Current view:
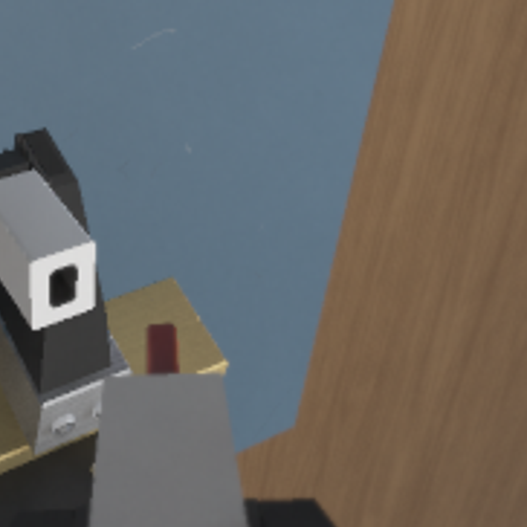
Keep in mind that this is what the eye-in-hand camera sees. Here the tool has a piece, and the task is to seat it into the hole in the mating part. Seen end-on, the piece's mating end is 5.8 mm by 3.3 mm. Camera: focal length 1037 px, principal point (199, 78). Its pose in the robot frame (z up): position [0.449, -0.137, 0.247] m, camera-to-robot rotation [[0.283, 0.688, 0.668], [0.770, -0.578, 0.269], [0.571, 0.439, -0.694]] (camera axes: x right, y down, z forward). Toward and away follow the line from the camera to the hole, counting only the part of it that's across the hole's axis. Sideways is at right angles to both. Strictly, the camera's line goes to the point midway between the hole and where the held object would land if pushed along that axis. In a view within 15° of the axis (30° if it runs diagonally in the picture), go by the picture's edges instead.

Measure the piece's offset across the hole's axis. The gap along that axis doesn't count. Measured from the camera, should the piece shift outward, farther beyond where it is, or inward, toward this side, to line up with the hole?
Outward

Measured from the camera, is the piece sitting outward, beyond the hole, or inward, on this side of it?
Inward

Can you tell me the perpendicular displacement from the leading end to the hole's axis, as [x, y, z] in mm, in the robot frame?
[8.4, -4.3, -0.1]

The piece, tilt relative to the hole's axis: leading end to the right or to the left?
Right

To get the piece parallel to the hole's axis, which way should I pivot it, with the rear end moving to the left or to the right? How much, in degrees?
Right, 17°

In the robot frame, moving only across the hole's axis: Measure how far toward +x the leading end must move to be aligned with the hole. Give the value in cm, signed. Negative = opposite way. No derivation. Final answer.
0.8

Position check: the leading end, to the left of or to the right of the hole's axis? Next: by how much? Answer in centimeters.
Right, 0.5 cm

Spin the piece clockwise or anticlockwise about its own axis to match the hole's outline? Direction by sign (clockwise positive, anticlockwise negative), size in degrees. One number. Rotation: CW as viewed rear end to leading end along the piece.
-1

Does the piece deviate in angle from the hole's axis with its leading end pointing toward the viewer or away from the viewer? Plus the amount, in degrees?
Away, 30°

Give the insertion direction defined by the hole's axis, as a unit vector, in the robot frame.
[0.02, 0.05, -1.00]

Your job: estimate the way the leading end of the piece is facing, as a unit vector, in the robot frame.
[0.48, 0.35, -0.80]
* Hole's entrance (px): (63, 286)
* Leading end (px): (161, 347)
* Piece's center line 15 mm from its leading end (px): (164, 424)
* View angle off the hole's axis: 47°
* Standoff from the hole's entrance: 2.3 cm
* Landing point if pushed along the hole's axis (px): (66, 226)
